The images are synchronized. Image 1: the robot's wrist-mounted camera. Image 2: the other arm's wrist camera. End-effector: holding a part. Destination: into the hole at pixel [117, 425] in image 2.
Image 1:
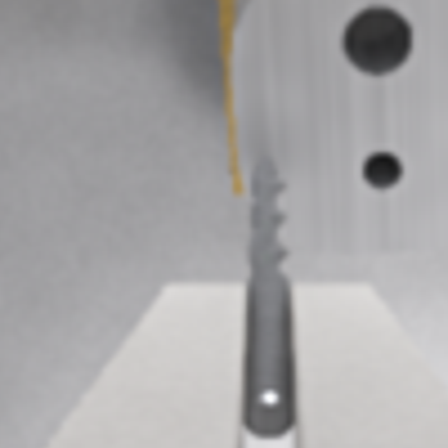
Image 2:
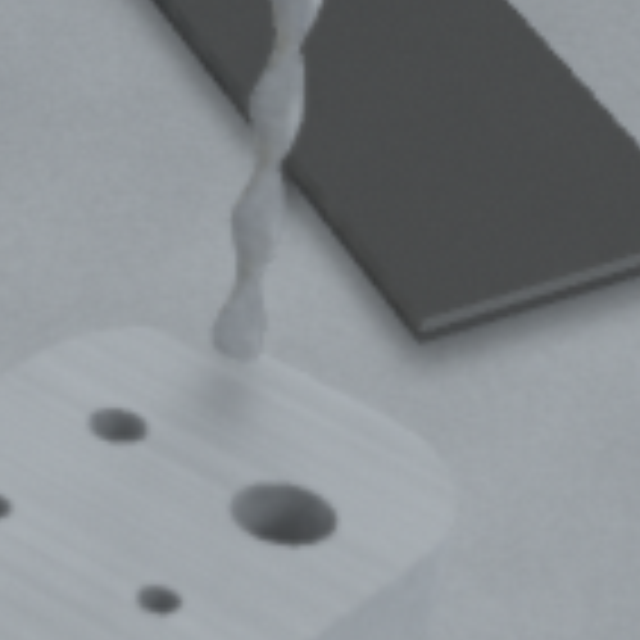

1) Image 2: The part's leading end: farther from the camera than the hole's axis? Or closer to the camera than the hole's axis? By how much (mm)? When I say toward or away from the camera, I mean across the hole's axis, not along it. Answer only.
farther, 9.0 mm
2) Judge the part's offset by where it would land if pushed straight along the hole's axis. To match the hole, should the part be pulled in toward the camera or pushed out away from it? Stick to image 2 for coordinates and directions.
Pulled in
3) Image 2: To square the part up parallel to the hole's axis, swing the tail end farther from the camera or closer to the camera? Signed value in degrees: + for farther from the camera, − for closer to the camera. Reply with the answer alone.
0
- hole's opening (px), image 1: [382, 170]
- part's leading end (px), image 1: [268, 172]
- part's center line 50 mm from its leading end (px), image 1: [268, 405]
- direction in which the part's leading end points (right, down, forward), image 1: [0.00, -0.40, 0.92]
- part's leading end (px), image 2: [234, 352]
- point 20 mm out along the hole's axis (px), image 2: [156, 156]
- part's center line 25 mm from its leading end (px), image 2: [291, 18]
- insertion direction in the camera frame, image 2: [-0.10, 0.87, 0.49]
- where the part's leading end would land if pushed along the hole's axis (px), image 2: [231, 367]
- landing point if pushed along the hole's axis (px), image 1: [268, 168]
